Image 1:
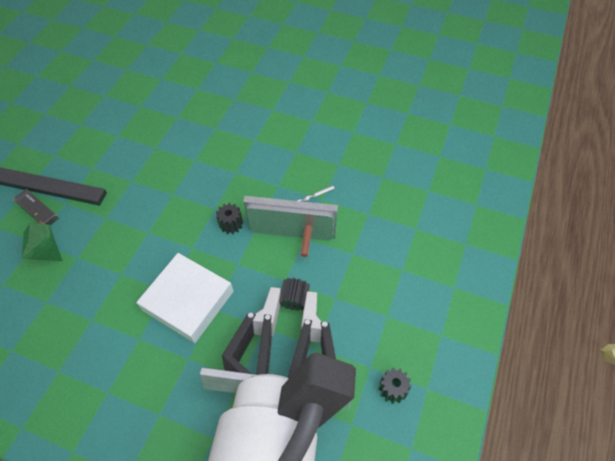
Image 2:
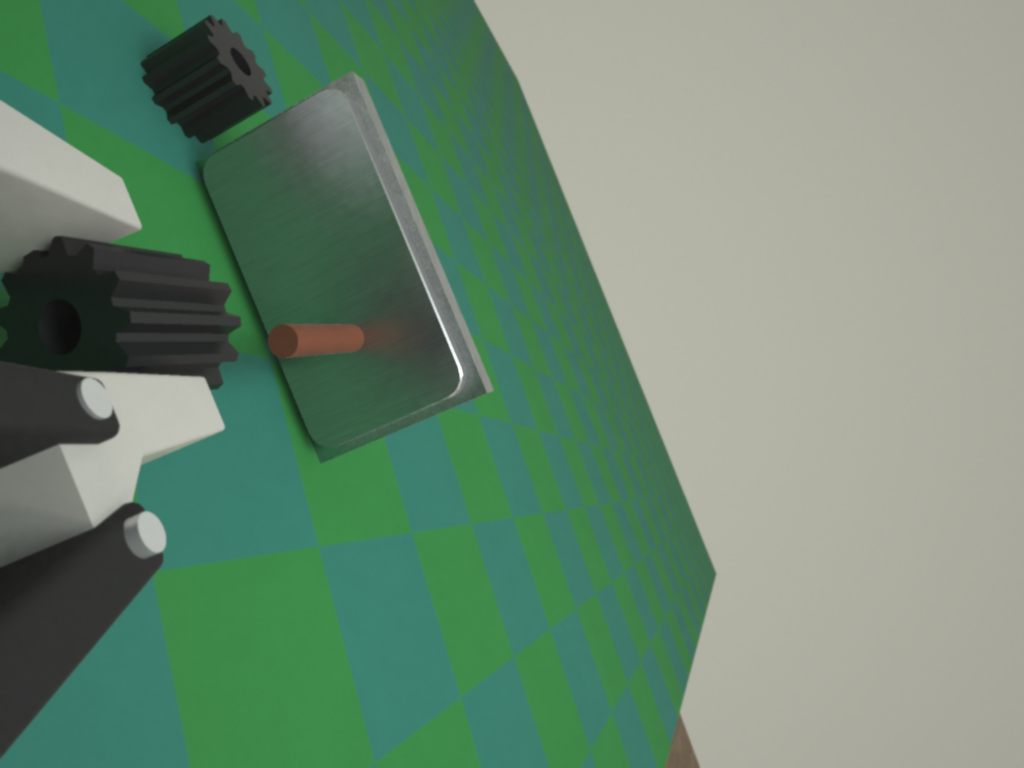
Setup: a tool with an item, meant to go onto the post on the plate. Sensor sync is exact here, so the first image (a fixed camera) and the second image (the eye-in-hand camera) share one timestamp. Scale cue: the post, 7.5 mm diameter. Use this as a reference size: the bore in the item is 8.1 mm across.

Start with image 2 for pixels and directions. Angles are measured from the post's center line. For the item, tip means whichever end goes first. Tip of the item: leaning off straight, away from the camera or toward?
Toward
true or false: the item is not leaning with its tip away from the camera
true
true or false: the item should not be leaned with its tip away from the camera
false
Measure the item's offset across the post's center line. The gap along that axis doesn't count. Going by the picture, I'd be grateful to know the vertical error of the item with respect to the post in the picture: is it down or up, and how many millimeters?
Up, 2.8 mm
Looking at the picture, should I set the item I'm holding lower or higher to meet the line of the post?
lower
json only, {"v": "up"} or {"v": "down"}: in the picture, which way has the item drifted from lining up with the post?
{"v": "up"}
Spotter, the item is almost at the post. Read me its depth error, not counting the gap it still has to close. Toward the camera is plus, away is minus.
-1.2 mm
